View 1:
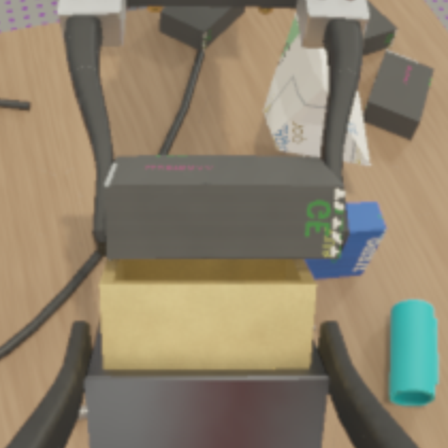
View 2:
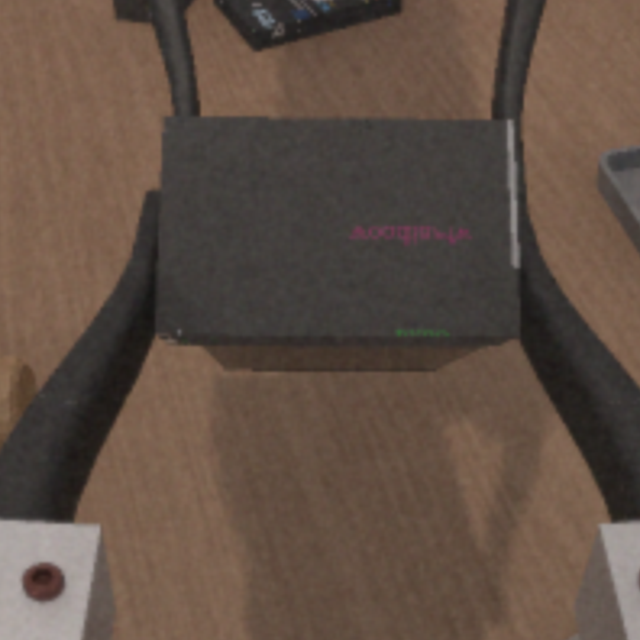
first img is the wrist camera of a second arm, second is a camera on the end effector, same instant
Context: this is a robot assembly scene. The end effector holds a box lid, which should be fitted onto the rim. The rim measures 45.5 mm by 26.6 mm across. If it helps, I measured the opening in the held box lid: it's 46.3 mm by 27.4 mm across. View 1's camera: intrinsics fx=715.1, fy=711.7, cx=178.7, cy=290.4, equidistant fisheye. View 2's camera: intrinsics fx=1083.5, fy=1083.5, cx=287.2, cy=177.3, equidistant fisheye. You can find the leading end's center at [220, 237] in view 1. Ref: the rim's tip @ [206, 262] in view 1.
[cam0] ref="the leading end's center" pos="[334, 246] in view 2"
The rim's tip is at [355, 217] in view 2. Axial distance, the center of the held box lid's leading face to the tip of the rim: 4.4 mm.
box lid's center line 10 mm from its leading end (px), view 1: [221, 195]
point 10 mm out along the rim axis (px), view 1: [206, 220]
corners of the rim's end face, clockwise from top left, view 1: [110, 244], [297, 244], [316, 284], [99, 284]
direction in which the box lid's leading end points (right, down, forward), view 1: [0.00, 0.93, 0.38]
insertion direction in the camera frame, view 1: [0.00, 0.93, 0.37]
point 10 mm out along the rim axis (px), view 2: [358, 204]
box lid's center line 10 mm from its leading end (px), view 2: [337, 233]
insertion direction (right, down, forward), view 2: [0.00, 0.24, 0.97]
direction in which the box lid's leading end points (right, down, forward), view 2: [0.00, 0.24, 0.97]
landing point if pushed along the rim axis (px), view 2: [333, 251]
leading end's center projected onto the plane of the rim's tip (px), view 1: [220, 255]

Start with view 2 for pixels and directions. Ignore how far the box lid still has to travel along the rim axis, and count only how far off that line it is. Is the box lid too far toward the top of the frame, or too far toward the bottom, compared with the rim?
Too far toward the bottom

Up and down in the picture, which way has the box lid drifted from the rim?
Down

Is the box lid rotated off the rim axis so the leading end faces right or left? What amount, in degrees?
0 degrees
